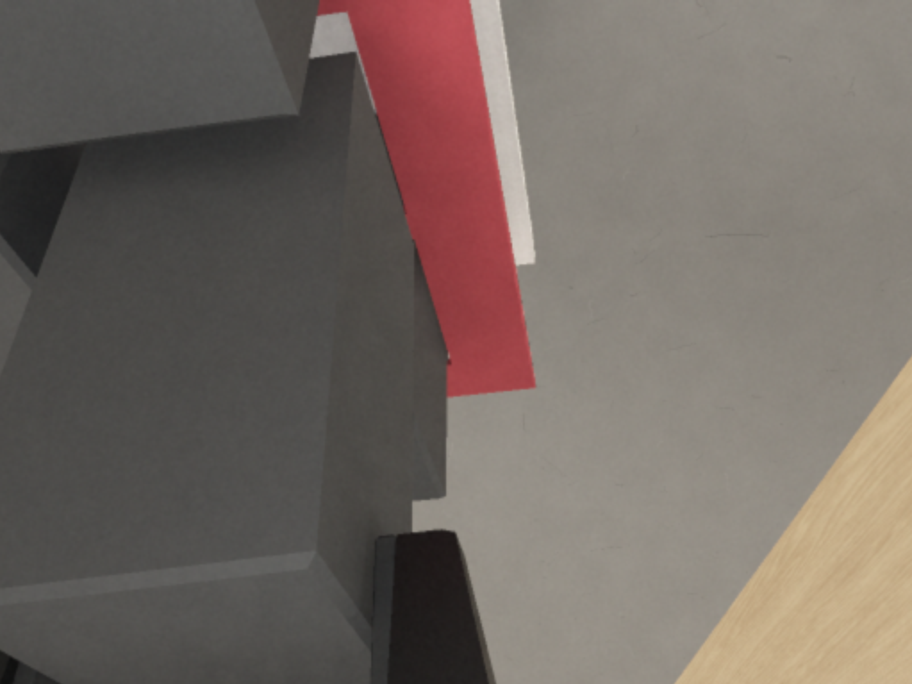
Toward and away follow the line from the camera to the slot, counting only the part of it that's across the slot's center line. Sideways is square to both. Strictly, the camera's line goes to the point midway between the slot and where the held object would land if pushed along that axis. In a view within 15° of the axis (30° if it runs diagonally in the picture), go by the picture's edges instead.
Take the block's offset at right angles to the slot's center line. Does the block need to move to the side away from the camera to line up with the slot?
Yes

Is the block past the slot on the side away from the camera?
No

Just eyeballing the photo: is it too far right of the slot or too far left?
It's too far right.

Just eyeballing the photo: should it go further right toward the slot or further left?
It should go further left.

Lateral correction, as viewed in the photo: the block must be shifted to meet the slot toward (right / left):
Left
